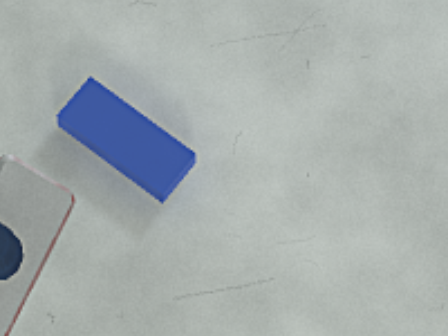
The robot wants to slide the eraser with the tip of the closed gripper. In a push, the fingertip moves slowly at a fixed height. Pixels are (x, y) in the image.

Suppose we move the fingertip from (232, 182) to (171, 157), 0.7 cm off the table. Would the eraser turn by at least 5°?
No
